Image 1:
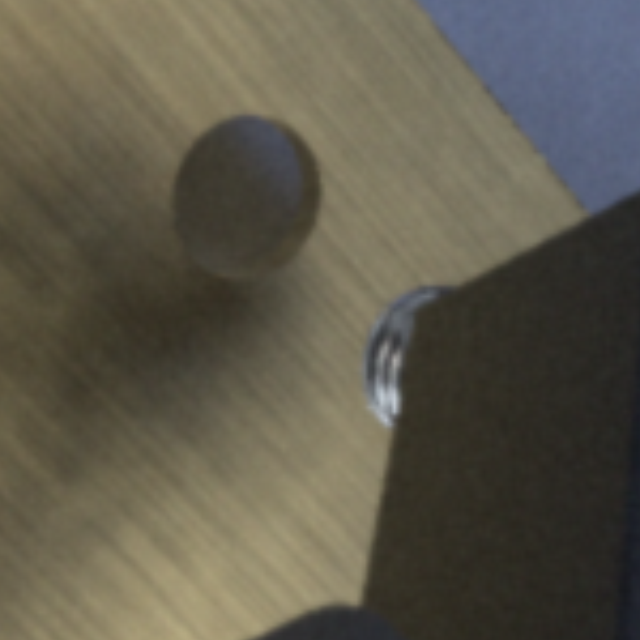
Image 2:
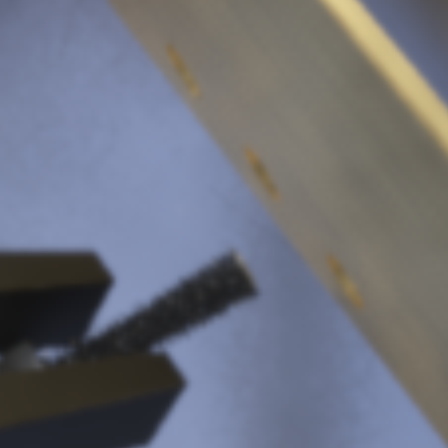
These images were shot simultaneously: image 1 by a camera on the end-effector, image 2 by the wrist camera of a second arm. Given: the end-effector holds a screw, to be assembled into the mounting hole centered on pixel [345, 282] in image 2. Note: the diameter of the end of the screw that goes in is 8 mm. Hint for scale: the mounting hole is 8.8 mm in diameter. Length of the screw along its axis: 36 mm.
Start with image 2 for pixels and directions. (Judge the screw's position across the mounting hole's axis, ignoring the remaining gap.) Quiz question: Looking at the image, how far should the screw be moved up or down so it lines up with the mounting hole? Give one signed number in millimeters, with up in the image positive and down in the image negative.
-8.4 mm

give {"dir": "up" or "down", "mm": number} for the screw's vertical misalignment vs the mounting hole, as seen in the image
{"dir": "up", "mm": 8.4}

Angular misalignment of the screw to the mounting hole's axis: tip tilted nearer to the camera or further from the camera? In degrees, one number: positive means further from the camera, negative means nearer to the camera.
-0.3

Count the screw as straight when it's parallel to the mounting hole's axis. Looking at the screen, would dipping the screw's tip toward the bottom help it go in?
No

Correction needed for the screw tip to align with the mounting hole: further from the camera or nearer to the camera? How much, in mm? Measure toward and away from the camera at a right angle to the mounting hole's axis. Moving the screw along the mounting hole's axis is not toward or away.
nearer, 2.5 mm

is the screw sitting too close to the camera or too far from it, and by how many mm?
too far from the camera, 2.5 mm
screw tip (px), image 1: (422, 358)
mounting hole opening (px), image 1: (247, 196)
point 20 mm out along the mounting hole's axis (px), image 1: (442, 247)
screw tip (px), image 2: (246, 271)
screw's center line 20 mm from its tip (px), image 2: (118, 345)
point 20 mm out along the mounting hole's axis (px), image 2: (223, 362)
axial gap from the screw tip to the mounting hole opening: 10.3 mm
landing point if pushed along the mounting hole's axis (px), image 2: (308, 231)
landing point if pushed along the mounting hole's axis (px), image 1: (325, 326)
